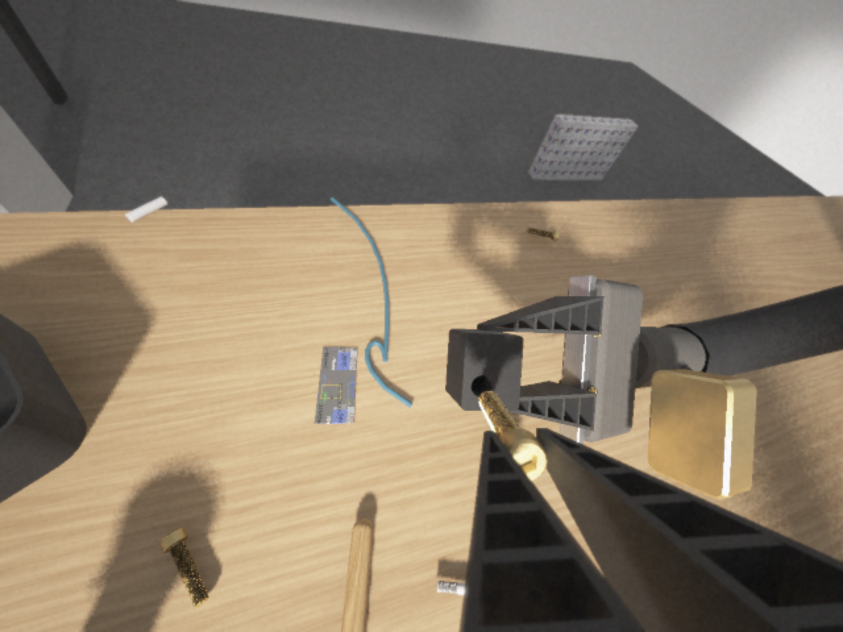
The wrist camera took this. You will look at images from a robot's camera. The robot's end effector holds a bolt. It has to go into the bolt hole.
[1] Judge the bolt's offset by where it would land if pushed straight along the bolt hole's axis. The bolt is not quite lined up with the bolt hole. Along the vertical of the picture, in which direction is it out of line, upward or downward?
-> Downward
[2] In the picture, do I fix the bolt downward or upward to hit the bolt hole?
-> Fix it upward in the picture.
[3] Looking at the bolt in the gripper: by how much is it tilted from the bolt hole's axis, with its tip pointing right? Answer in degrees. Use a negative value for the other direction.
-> 8
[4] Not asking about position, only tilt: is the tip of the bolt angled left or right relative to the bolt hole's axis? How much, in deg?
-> 8° right
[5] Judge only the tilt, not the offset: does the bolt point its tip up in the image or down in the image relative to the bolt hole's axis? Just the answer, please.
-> Up
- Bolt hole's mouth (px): (481, 386)
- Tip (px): (488, 399)
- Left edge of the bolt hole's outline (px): (471, 386)
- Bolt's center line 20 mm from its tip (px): (501, 422)
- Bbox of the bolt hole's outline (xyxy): [471, 375, 491, 397]
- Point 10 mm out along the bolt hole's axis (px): (490, 392)
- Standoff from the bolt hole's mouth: 7.0 mm
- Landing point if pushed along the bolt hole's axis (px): (482, 394)
